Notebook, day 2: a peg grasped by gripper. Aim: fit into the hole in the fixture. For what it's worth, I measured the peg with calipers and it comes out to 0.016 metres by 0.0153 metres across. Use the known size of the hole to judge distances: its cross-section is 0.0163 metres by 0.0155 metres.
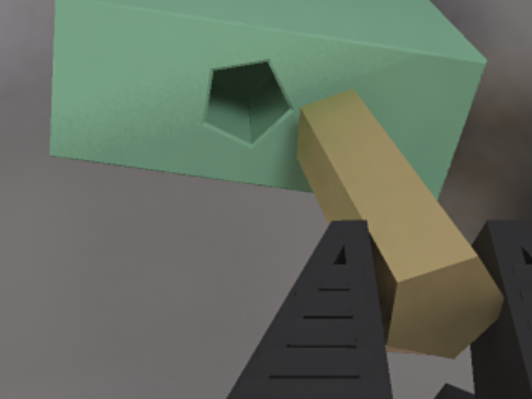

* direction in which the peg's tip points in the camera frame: [-0.10, -0.57, 0.82]
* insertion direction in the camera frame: [0.02, -0.56, 0.83]

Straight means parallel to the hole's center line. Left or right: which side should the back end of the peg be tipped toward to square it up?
Left

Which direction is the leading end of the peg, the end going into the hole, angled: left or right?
left
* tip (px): (334, 130)
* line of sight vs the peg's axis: 28°

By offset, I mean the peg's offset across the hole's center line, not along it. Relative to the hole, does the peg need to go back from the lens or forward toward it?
Forward toward the lens, 8.0 mm.

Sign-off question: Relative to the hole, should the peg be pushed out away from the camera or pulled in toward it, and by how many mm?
In toward the camera, 8.0 mm

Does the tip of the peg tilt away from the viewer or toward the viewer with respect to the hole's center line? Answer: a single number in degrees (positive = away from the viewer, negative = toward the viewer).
-3
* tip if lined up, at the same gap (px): (246, 110)
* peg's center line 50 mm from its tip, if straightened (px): (383, 276)
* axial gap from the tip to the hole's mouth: 0.0039 m

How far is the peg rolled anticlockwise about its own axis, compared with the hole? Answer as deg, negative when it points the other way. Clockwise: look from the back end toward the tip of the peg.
+9

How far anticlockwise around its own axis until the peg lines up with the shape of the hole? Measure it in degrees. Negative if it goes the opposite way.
-9
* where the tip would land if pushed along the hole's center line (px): (332, 123)
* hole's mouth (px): (245, 103)
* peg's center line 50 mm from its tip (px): (426, 281)

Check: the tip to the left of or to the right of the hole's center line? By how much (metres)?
right, 0.0149 m

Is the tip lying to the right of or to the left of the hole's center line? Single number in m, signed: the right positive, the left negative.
+0.0149
